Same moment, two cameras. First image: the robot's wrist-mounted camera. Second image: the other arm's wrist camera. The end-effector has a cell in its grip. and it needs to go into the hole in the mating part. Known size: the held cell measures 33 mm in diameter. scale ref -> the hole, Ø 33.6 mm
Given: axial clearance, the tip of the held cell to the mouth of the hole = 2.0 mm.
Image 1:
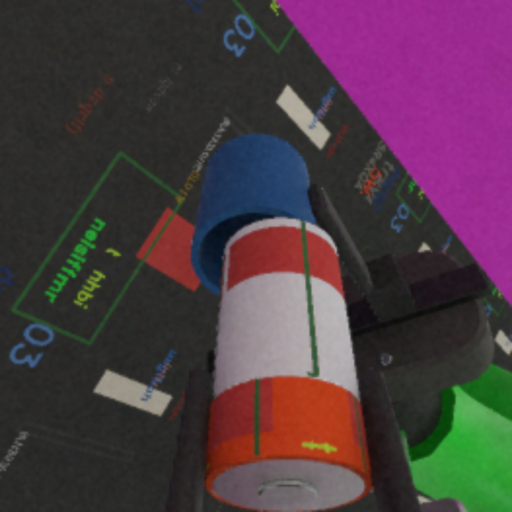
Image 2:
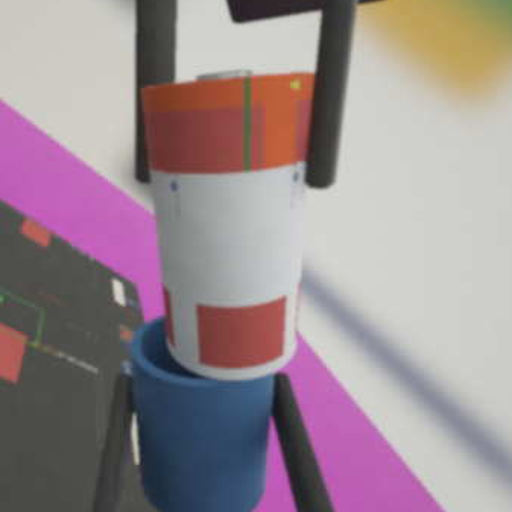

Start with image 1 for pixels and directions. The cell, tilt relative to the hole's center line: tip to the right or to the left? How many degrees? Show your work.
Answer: Tip at (279, 259)
50 mm back along its center line: (286, 432)
If it were straight, that would be at (287, 419)
The difference has a component of 0.8 px to the left
At about 4.78 px/mm, that's 0.8 / 4.78 = 0.2 mm
Its tail end leans asin(0.2 / 50) = 0° that way
=> 0°
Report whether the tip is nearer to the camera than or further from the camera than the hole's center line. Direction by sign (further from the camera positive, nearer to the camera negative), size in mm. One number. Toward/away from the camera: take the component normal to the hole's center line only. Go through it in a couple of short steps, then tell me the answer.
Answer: Image 1: tip at (279, 259), hole at (255, 259)
Image 2: tip at (229, 336), hole at (201, 340)
Let g be the gap along the axis, d the offset away from image 1's camera, and s the offset to the right in image 1
s ≈ 7.3 mm
In image 1 it looks -0.2 mm out along the axis: 0.65 g + 0.76 d - 0.03 s = -0.2
In image 2 it looks 1.1 mm out along the axis: 0.86 g - 0.47 d - 0.2 s = 1.1
Solving: g = 2.0 mm, d = -1.7 mm
=> -1.7
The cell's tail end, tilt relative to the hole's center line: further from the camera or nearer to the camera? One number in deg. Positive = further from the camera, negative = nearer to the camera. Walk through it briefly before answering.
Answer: If it were straight, the cell would be seen about 41° from end-on
It's seen about 47° from end-on
Its tail end leans 47 - 41 = 6° further from the camera, so its tip points nearer to the camera
=> 6
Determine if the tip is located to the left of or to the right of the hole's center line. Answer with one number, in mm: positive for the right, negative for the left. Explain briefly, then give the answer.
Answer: Tip at (279, 259), hole at (255, 259)
Gap along the axis ≈ 2.0 mm
Pushed straight in, it lands at (279, 254)
Its miss has a component of 24.6 px to the right
Scale that way ≈ 3.38 px/mm
Offset = 24.6 / 3.38 = 7.3 mm
=> 7.3
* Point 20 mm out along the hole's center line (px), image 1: (254, 309)
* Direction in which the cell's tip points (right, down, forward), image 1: [0.02, -0.70, 0.72]
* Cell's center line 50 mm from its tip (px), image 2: (225, 138)
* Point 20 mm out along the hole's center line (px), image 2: (201, 271)
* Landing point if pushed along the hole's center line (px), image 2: (229, 343)
